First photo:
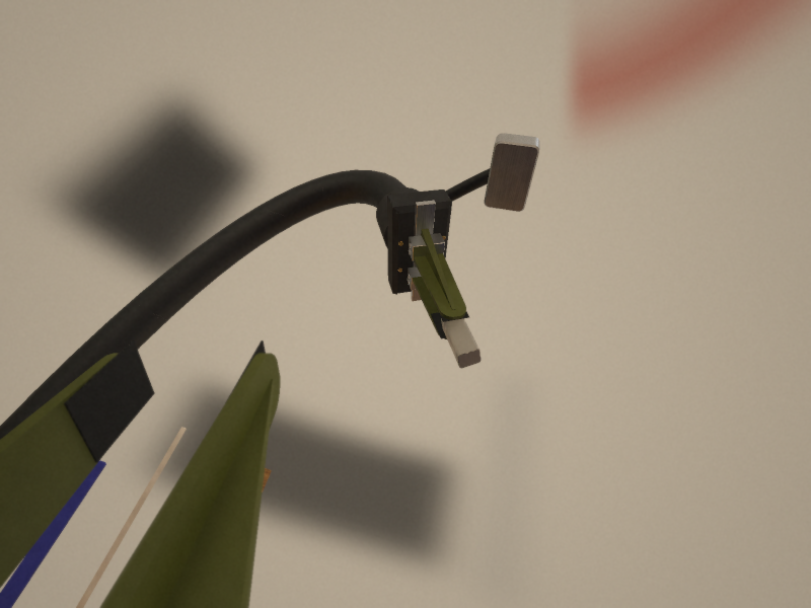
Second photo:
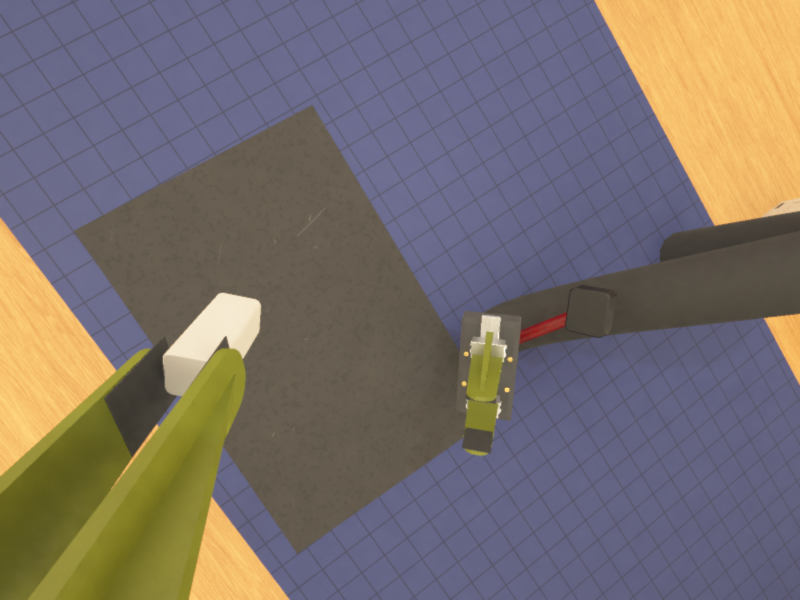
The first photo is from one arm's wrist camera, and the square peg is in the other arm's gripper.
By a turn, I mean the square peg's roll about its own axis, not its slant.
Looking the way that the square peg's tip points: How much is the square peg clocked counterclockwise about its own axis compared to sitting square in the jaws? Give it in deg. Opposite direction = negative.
-13

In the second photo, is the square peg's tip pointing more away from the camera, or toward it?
Away

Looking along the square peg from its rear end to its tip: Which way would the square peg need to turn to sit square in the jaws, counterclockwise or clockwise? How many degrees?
Counterclockwise, 13°

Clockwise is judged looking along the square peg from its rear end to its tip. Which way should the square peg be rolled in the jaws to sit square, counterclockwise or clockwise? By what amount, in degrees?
Counterclockwise, 13°
